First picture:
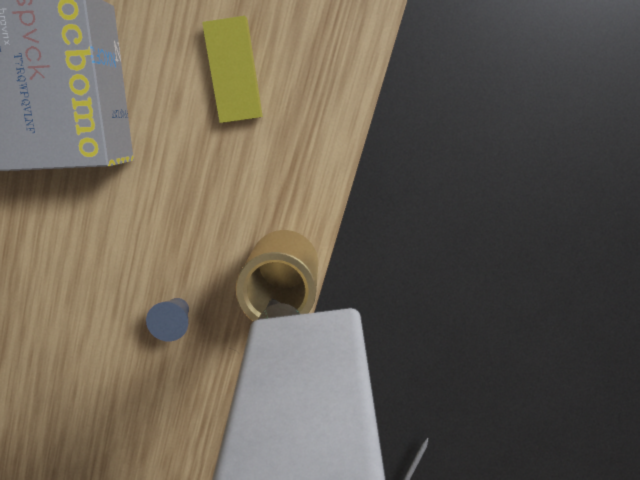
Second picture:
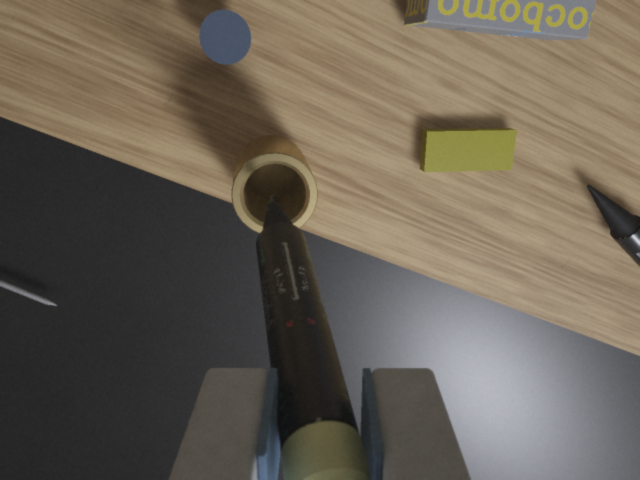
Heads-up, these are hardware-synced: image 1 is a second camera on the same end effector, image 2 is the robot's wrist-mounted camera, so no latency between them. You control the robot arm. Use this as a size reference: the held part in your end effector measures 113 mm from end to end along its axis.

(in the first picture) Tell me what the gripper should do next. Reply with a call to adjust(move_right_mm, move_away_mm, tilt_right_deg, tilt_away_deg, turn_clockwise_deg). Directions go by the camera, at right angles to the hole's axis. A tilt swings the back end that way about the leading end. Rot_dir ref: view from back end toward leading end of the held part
adjust(0.4, -1.7, -9, 8, 0)
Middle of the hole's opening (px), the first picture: (275, 291)
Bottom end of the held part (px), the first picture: (271, 300)
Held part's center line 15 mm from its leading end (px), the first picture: (275, 311)
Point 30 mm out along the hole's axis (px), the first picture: (266, 321)
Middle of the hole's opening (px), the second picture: (275, 195)
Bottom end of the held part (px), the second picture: (271, 197)
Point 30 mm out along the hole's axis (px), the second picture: (279, 221)
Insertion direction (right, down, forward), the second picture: [-0.12, -0.34, 0.93]
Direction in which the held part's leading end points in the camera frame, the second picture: [-0.17, -0.52, 0.84]
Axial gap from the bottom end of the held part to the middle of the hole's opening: 5.9 mm
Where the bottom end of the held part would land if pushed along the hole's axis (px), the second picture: (271, 192)
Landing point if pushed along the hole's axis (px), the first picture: (273, 295)
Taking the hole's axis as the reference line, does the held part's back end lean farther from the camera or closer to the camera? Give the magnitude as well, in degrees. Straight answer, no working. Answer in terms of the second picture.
Farther, 12°
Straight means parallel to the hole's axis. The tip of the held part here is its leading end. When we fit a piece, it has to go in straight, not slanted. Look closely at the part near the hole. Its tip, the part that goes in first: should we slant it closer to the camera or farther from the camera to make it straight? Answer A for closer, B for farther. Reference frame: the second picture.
B
